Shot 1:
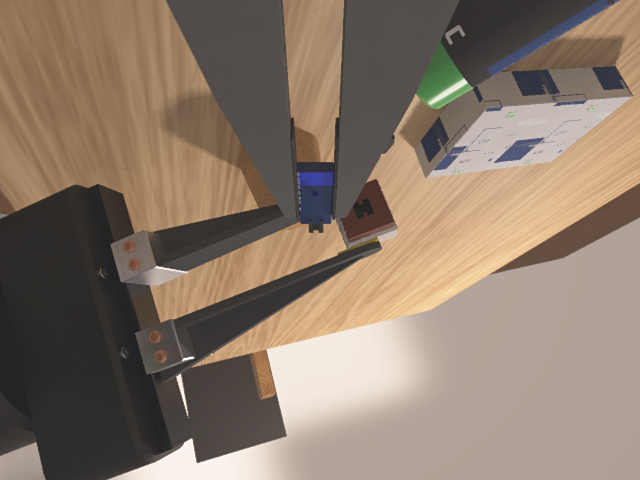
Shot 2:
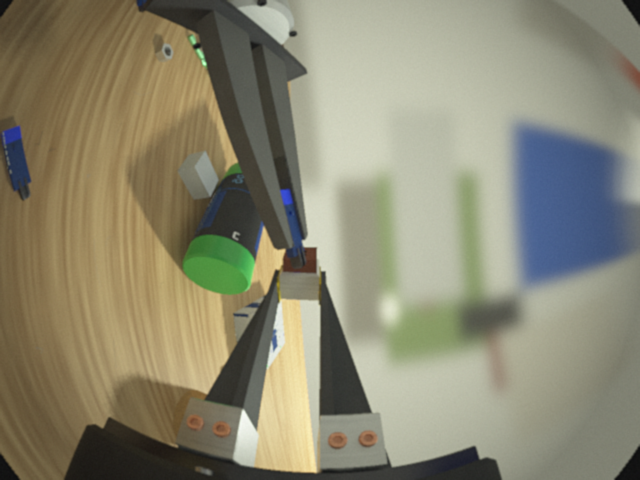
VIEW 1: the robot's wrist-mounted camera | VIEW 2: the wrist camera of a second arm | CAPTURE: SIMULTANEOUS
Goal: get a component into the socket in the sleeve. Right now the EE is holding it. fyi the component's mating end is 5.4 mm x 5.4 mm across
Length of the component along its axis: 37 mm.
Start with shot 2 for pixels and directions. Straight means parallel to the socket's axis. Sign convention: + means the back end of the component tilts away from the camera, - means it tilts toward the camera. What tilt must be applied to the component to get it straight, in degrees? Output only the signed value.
-13
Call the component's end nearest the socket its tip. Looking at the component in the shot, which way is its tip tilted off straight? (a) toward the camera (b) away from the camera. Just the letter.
a
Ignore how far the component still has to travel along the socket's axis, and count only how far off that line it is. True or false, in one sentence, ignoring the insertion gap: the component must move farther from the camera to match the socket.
True, it must move farther from the camera.
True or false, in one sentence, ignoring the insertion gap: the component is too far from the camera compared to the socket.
False, it is not too far from the camera.
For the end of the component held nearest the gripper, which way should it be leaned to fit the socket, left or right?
right
